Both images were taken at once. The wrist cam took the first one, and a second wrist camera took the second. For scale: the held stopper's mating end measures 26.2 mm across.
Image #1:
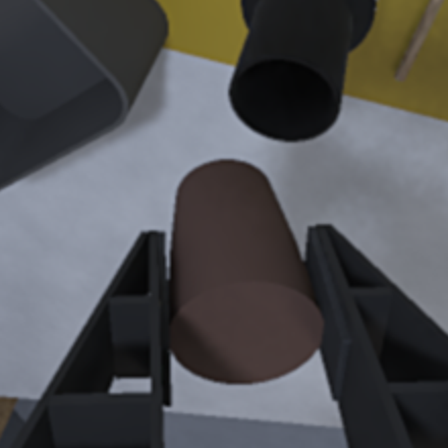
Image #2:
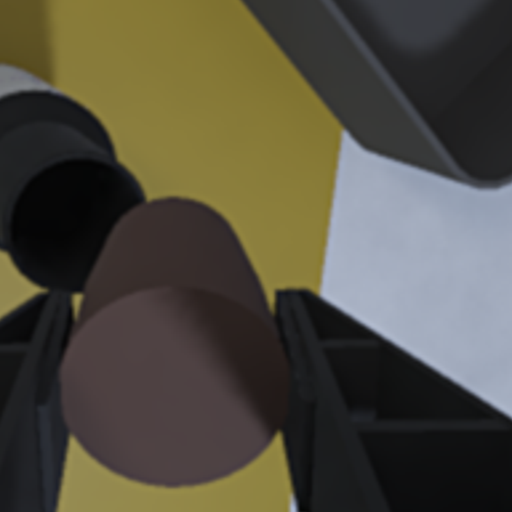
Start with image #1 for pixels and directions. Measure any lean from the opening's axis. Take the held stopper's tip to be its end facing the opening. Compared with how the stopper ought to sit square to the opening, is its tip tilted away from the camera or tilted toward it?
Away from the camera
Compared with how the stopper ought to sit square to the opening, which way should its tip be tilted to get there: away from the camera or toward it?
Toward it
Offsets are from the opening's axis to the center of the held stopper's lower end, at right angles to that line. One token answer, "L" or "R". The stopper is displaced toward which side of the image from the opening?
L
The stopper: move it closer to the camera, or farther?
Closer
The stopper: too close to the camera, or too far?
Too far
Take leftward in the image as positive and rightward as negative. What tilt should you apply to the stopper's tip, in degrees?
-17°
